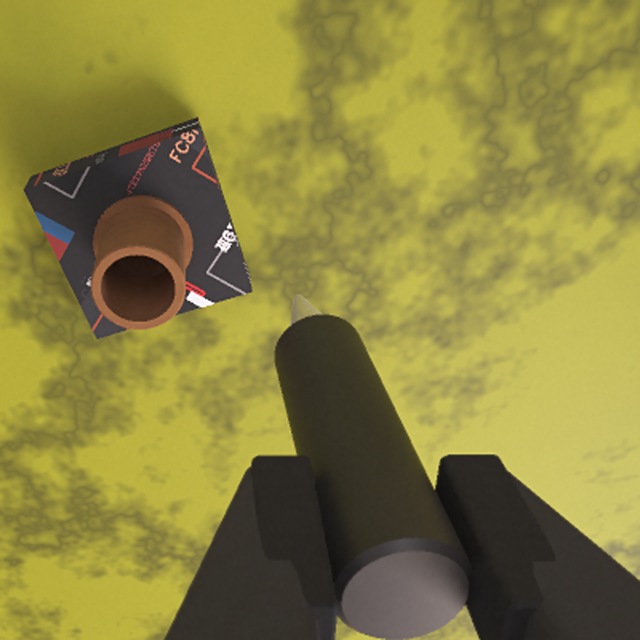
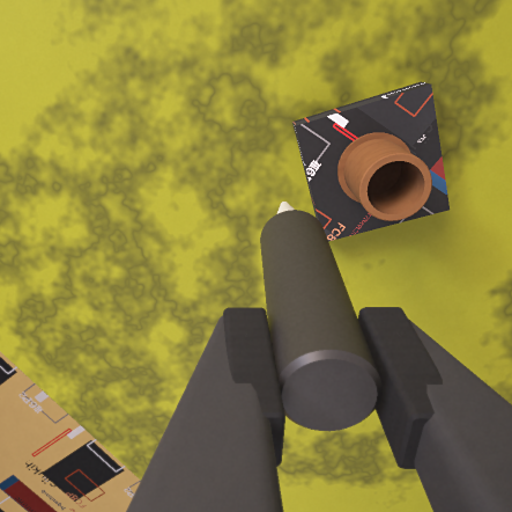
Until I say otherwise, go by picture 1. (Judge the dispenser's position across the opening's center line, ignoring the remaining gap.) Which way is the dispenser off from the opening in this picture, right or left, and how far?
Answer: Right, 36.3 mm
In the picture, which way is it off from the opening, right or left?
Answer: right
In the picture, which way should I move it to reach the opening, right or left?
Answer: left
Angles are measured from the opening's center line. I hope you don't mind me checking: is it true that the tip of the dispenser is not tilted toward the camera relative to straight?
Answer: Yes
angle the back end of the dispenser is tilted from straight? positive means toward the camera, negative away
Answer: +4°
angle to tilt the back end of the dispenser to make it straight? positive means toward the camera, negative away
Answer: -4°
